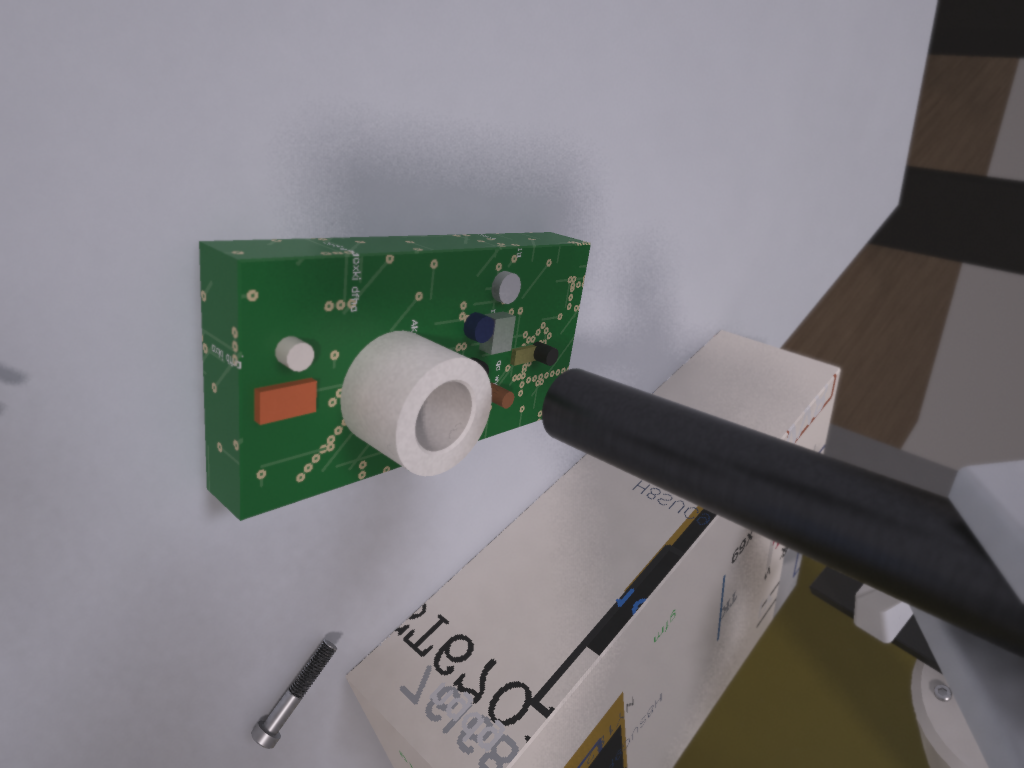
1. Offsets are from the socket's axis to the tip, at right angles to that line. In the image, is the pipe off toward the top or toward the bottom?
Top
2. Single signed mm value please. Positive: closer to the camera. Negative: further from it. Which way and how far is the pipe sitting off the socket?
-9.8
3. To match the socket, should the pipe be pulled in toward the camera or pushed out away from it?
Pulled in
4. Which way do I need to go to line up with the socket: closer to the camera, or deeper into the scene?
Closer to the camera.
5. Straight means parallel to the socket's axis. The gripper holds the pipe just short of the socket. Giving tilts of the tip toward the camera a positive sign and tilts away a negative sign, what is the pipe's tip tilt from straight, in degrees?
-8°
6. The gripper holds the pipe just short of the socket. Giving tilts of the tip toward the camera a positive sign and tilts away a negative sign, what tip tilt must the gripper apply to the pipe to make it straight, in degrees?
+8°
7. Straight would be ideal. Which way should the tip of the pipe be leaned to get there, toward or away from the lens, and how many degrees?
Toward the lens, 8°
